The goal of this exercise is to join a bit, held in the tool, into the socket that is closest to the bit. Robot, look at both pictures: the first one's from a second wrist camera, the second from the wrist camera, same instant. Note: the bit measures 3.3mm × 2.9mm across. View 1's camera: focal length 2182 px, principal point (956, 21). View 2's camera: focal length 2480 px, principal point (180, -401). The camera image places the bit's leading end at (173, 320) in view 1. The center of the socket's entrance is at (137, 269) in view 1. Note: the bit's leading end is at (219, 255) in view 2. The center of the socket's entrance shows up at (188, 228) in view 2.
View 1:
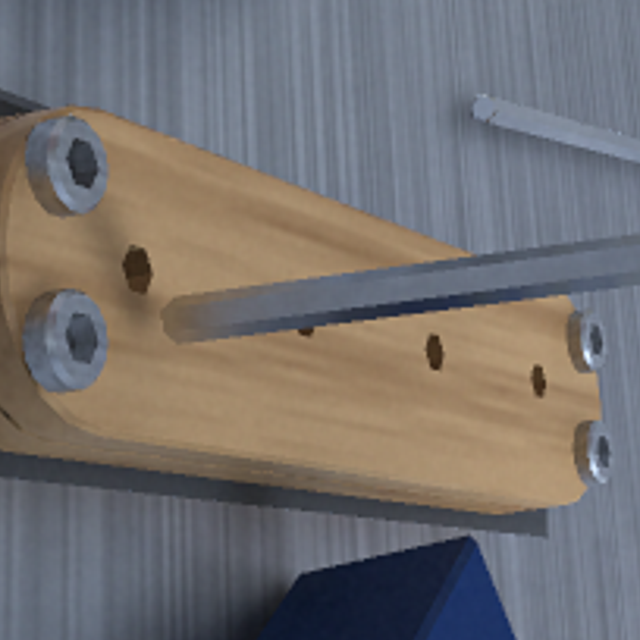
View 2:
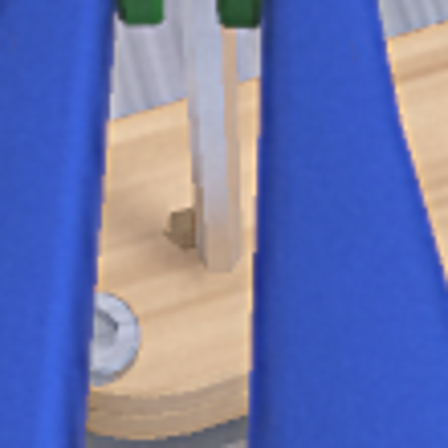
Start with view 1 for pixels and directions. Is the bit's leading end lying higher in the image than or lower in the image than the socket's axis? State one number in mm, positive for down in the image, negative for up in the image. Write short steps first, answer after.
Tip at (173, 320), socket at (137, 269)
Gap along the axis ≈ 2.1 mm
Pushed straight in, it lands at (146, 325)
Its miss has a component of 56.4 px down in the image
Scale that way ≈ 14.4 px/mm
Offset = 56.4 / 14.4 = 3.9 mm
So: 3.9

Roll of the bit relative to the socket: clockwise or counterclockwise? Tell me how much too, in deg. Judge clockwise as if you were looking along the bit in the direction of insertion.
23° clockwise

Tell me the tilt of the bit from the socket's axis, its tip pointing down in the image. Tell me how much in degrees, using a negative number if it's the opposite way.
-1

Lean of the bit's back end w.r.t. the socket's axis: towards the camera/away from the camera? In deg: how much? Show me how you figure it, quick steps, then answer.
If it were straight, the bit would be seen about 59° from end-on
It's seen about 54° from end-on
Its back end leans 59 - 54 = 5° towards the camera, so its tip points away from the camera
So: 5° towards
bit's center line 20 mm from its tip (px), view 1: (429, 287)
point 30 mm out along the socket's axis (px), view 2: (203, 7)
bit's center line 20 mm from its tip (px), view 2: (214, 132)
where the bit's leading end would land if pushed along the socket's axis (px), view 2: (218, 268)
